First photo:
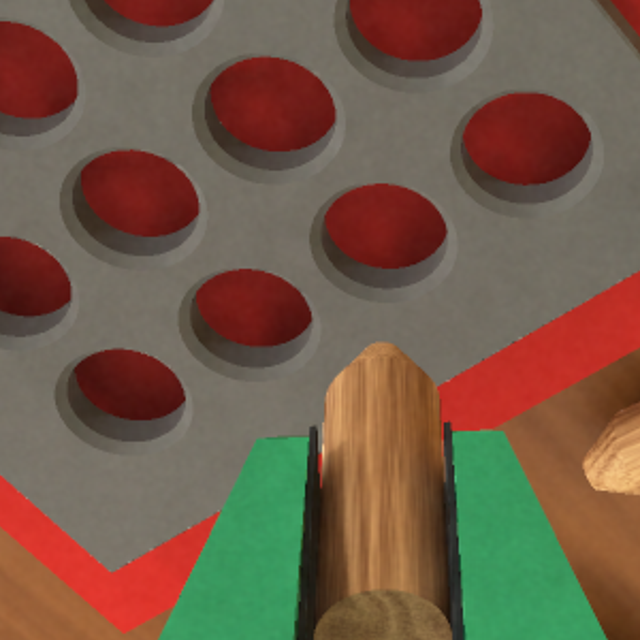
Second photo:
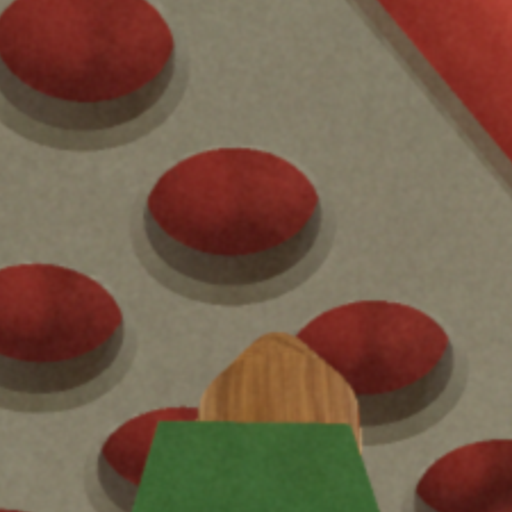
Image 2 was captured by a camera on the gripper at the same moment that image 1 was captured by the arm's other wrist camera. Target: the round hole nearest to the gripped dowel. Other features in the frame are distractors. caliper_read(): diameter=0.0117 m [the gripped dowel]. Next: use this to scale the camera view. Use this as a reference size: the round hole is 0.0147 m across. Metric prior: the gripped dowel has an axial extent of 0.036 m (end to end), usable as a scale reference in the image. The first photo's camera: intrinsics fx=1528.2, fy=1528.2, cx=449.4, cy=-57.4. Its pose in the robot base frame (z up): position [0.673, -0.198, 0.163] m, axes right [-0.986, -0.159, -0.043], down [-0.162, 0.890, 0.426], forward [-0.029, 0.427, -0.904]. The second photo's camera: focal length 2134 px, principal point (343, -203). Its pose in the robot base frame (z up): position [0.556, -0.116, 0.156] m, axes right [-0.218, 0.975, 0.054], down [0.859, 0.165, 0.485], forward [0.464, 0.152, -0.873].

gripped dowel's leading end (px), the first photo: (382, 358)
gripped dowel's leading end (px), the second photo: (277, 355)
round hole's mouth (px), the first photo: (383, 243)
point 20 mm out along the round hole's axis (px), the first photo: (367, 361)

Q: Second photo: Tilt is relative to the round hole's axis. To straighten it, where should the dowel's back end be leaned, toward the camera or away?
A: It should be leaned away from the camera.

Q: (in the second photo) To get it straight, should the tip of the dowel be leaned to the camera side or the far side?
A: Lean it 5° to the camera side.

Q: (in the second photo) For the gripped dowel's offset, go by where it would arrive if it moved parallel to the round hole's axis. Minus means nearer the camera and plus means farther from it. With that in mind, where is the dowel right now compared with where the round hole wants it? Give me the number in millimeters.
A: -1.0 mm

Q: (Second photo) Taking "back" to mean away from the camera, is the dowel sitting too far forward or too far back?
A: too far forward
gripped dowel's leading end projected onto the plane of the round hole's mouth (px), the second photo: (271, 216)
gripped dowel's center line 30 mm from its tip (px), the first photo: (382, 583)

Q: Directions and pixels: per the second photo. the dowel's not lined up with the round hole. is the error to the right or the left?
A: to the right
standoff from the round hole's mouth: 15.9 mm
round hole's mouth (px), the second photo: (233, 227)
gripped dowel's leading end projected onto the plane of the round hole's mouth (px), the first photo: (393, 265)
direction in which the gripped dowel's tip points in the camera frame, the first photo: [-0.04, -0.41, 0.91]
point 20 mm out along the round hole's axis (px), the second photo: (235, 406)
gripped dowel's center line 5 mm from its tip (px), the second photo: (277, 399)

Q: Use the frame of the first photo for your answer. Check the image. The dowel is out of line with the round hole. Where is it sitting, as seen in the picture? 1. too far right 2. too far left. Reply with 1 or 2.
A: 1
